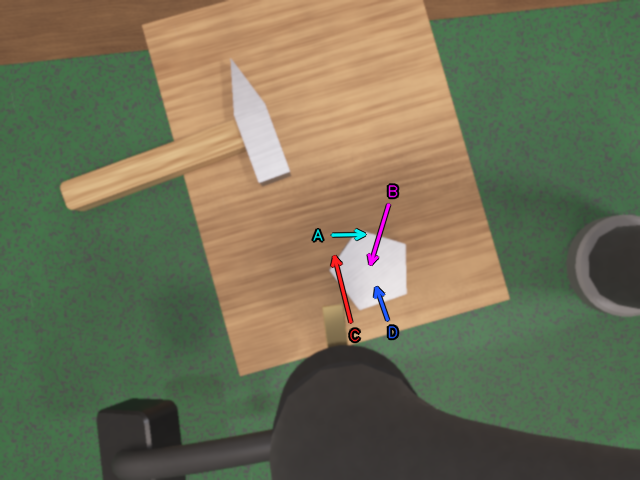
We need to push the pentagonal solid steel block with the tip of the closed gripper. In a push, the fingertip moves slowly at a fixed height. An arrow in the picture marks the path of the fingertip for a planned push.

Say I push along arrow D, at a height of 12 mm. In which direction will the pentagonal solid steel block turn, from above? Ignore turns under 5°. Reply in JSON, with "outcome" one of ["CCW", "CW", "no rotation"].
{"outcome": "no rotation"}

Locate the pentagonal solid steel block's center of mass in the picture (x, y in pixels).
(370, 269)
